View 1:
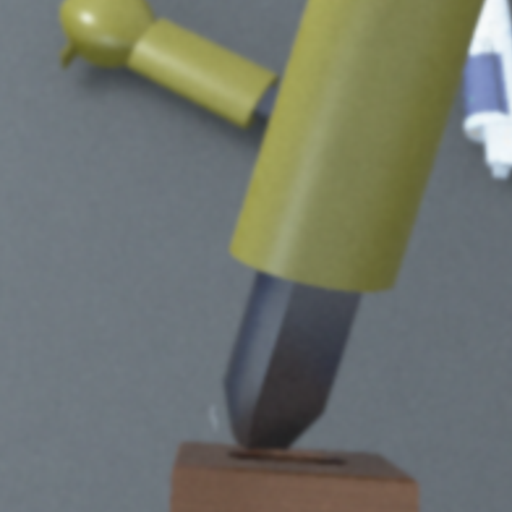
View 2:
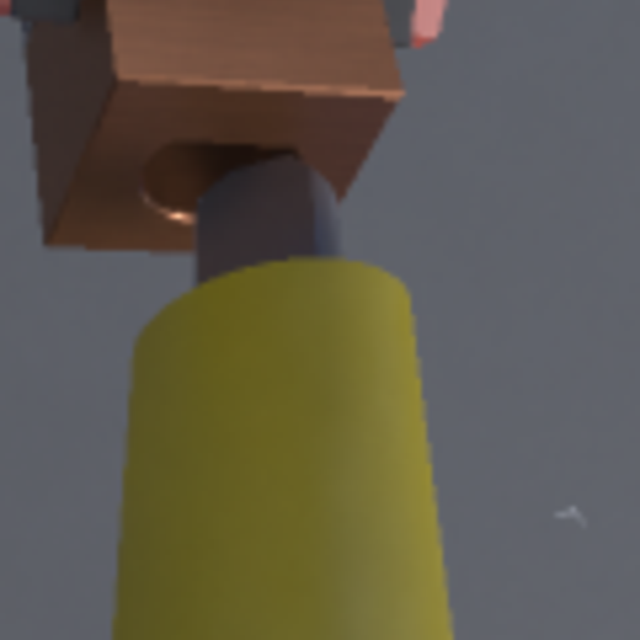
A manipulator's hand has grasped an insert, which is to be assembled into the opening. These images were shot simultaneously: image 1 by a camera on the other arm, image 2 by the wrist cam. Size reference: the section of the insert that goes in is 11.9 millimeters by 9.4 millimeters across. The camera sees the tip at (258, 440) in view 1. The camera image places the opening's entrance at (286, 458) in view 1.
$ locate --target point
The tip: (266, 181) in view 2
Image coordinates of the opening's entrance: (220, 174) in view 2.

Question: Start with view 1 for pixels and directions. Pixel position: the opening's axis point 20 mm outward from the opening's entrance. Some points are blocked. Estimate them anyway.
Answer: (292, 274)

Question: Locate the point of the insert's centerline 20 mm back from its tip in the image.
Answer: (312, 273)

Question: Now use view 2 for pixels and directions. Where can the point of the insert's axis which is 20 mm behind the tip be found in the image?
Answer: (270, 326)

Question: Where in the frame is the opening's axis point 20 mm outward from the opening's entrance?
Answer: (256, 388)

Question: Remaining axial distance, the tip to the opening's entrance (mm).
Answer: 1.8 mm

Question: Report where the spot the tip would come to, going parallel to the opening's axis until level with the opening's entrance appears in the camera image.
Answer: (263, 163)

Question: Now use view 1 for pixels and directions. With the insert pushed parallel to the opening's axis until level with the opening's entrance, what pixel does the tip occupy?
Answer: (258, 458)

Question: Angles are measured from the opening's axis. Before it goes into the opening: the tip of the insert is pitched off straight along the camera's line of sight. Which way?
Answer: Away from the lens

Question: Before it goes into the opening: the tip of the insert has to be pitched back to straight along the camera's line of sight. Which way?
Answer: Toward the lens

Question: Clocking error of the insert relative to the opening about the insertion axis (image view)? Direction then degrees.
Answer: CCW 33 deg

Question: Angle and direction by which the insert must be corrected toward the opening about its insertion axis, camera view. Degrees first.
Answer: 33° clockwise

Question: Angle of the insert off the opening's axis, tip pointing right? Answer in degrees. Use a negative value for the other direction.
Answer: -16

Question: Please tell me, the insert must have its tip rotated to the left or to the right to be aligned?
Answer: To the right.

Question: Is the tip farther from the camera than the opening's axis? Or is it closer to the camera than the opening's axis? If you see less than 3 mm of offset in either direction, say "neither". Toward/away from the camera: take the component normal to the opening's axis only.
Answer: neither

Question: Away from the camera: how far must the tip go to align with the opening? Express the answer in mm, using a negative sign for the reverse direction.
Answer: 2.1
